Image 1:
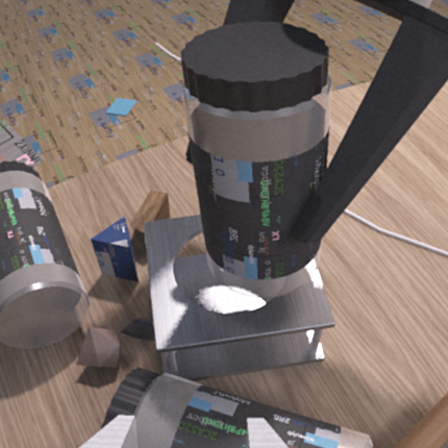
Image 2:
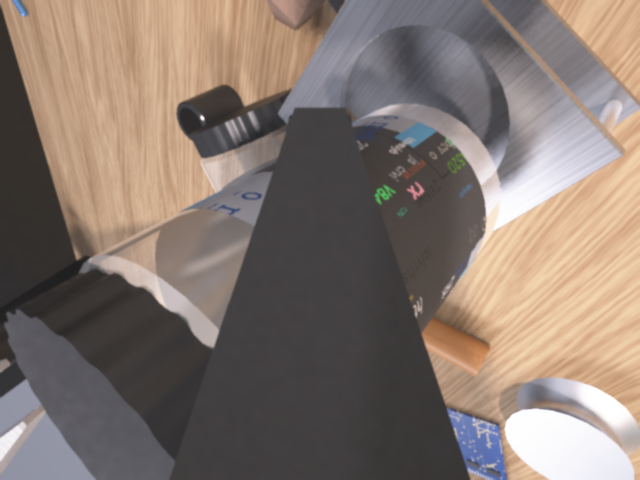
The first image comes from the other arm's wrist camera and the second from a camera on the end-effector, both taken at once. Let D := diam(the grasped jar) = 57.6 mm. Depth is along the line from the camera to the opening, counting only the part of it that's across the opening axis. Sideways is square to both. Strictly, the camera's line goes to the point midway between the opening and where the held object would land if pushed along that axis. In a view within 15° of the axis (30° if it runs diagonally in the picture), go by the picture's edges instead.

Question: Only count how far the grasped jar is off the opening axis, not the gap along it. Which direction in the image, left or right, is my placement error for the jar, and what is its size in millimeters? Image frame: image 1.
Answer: Right, 17 mm
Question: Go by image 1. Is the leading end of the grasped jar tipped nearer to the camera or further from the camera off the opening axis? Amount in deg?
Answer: nearer, 4 deg
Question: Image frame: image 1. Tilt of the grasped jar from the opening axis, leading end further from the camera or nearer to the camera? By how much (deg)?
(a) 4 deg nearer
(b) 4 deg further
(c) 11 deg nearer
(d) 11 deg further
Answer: a
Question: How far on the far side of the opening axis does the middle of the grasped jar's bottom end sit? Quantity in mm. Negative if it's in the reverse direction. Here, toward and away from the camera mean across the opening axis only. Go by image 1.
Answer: -4
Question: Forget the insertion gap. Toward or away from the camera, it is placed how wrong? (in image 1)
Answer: Too much toward the camera
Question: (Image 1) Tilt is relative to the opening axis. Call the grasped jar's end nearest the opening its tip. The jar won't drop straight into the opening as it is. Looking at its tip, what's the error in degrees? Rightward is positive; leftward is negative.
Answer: +4°
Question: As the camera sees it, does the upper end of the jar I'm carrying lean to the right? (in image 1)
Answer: No
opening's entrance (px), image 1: (230, 264)
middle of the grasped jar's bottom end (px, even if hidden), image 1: (263, 256)
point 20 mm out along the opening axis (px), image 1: (230, 240)
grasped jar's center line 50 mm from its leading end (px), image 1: (260, 180)
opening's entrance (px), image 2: (415, 123)
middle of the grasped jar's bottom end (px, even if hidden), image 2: (414, 188)
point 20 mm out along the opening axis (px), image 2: (387, 146)
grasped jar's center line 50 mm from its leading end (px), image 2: (331, 259)
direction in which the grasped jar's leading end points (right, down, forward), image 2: [0.57, -0.45, 0.69]
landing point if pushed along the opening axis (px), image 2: (431, 170)
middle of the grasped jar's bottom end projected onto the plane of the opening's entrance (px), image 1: (262, 272)
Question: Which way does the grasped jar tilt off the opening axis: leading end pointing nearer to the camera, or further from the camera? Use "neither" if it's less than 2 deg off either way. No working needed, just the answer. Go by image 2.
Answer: further
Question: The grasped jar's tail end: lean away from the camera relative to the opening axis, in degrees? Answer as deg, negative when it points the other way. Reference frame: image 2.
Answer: -4
